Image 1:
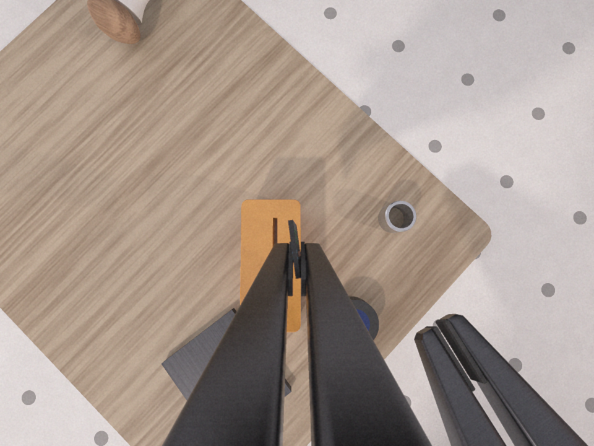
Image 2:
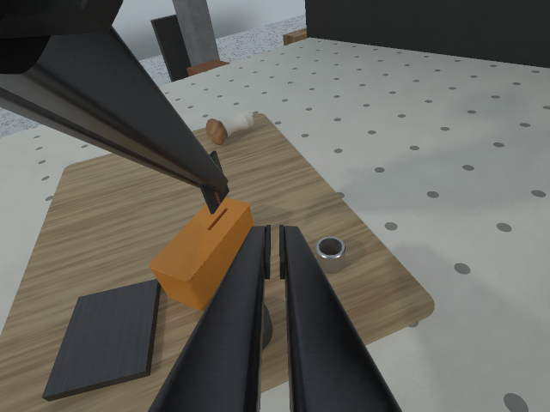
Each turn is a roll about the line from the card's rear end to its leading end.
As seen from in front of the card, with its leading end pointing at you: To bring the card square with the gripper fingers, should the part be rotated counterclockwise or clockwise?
counterclockwise
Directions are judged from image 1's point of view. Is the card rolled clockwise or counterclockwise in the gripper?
counterclockwise
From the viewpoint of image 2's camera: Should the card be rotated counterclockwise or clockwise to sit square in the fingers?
clockwise
